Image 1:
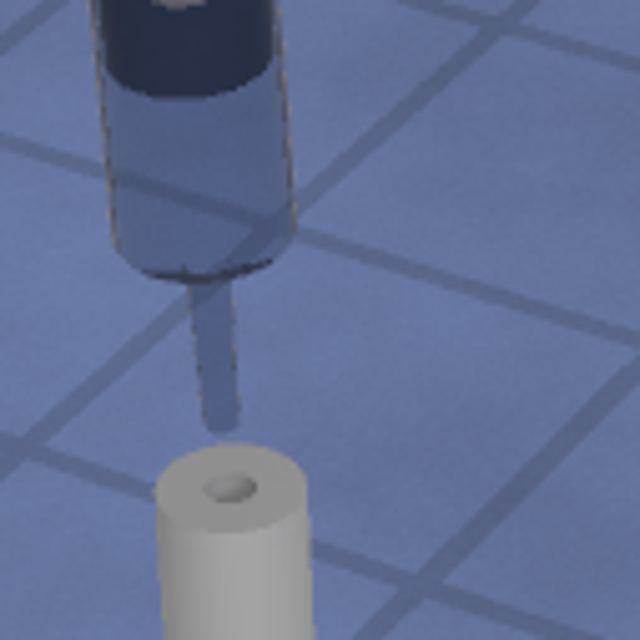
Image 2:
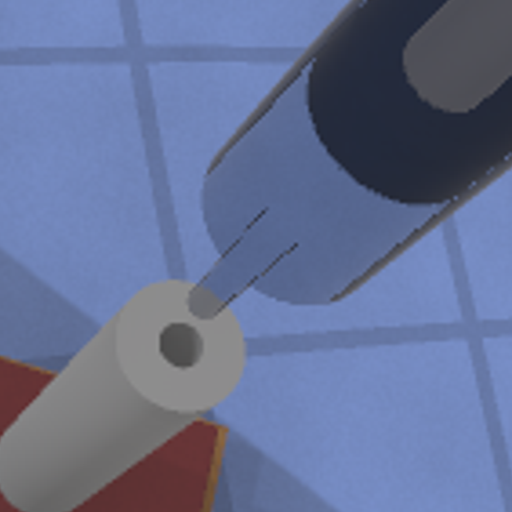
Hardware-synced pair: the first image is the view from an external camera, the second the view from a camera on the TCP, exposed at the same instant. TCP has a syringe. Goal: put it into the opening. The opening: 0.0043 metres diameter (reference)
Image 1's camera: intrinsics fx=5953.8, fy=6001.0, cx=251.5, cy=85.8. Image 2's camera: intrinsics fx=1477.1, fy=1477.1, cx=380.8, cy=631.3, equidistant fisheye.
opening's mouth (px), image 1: (230, 488)
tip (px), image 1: (221, 422)
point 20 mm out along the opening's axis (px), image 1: (219, 280)
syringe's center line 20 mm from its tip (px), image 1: (203, 215)
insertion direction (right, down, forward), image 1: [0.04, 0.85, 0.52]
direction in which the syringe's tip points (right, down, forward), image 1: [0.07, 0.84, 0.54]
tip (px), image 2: (203, 303)
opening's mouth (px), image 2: (181, 345)
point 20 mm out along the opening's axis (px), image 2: (271, 268)
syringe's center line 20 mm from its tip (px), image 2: (302, 206)
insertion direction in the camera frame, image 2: [-0.46, 0.13, 0.88]
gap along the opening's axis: 7 mm
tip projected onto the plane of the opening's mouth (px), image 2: (173, 330)
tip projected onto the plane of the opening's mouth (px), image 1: (225, 499)
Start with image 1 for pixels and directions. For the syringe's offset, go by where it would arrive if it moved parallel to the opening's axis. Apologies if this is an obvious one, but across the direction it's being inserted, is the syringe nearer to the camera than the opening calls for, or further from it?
nearer
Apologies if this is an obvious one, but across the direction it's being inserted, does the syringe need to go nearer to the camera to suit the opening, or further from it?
further
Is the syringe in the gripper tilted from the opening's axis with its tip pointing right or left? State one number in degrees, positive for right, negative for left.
1
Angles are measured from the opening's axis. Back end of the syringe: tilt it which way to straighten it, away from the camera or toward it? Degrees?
Away from the camera, 2°
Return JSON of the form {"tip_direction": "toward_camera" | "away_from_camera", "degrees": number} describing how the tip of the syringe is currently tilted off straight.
{"tip_direction": "away_from_camera", "degrees": 2}
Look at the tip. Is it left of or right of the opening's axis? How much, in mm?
0 mm
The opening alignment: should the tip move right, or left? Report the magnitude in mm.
0 mm
